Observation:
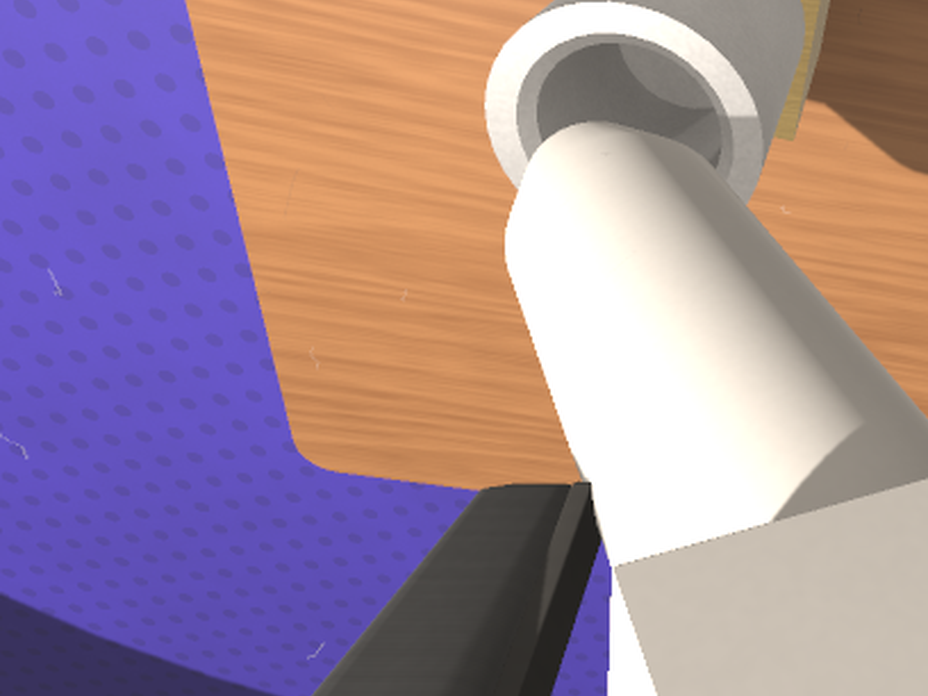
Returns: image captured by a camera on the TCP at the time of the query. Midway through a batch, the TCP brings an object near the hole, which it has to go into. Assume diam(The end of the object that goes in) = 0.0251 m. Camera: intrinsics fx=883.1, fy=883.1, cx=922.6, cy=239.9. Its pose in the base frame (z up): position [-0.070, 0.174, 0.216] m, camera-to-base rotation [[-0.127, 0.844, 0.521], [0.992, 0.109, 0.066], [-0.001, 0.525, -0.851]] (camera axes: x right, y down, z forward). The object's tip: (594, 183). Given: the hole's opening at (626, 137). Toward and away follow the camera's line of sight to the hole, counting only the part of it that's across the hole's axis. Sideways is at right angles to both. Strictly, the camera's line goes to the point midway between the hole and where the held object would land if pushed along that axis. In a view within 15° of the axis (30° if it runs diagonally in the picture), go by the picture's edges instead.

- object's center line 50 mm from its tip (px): (735, 425)
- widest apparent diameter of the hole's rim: 196 px
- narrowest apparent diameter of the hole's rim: 159 px
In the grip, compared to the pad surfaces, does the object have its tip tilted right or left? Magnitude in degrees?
left, 31°
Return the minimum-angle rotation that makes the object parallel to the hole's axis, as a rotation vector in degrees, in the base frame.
[30, 4, 0]
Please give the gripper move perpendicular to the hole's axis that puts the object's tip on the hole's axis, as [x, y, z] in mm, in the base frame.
[0.0, 0.1, 0.0]
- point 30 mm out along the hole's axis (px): (547, 253)
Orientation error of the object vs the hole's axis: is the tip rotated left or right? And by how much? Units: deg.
left, 24°
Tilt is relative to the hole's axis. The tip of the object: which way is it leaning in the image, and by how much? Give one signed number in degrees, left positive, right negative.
24°
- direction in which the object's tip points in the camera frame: [-0.51, -0.46, 0.73]
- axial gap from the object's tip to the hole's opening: 13.5 mm
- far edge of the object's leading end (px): (567, 238)
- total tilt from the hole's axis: 31°
